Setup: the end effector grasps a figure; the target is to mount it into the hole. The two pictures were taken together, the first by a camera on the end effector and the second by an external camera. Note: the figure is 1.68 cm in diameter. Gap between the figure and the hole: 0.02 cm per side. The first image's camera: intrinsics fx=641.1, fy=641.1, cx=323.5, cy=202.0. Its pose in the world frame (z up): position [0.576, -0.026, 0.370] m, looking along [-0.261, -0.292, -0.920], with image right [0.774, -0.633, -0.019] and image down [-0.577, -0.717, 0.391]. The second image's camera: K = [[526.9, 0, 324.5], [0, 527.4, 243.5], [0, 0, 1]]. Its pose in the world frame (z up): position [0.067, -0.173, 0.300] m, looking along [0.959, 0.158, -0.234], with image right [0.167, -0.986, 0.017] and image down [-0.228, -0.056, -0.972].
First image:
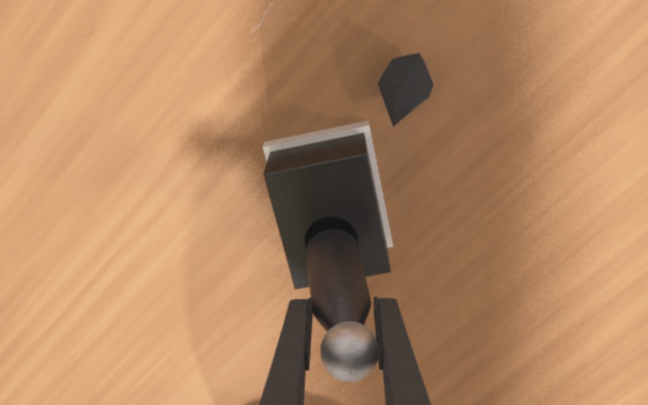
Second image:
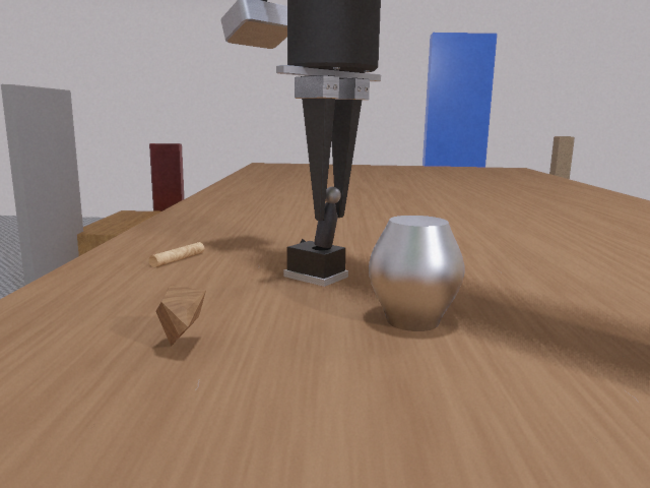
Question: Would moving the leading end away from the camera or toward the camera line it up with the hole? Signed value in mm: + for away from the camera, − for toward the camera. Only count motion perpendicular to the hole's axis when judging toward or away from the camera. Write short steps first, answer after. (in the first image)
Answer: The first image: leading end at (331, 250), hole at (331, 241)
The second image: leading end at (322, 245), hole at (321, 248)
Let g be the gap along the axis, d the offset away from the first image's camera, and s the offset to the right in the first image
s ≈ 0.3 mm
In the first image it looks 3.0 mm out along the axis: 0.45 g + 0.9 d = 3.0
In the second image it looks 2.4 mm out along the axis: 0.97 g - 0.18 d + 0.16 s = 2.4
Solving: g = 2.8 mm, d = 1.9 mm
Answer: -1.9
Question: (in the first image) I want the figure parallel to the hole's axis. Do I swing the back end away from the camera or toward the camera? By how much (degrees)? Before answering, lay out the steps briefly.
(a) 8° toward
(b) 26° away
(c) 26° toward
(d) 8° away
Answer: If it were straight, the figure would be seen about 27° from end-on
It's seen about 35° from end-on
Its back end leans 35 - 27 = 8° away from the camera, so its leading end points toward the camera
Answer: a
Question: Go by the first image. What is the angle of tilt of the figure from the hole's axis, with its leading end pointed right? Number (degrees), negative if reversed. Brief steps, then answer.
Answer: Leading end at (331, 250)
50 mm back along its center line: (351, 363)
If it were straight, that would be at (330, 344)
The difference has a component of 21.8 px right
At about 4.04 px/mm, that's 21.8 / 4.04 = 5.4 mm
Its back end leans asin(5.4 / 50) = 6° that way, so its leading end points left
Answer: -6
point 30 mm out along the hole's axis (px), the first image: (330, 289)
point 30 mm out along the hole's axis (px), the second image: (321, 215)
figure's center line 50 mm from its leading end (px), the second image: (333, 190)
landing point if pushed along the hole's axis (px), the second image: (322, 248)
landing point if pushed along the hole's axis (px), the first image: (332, 246)
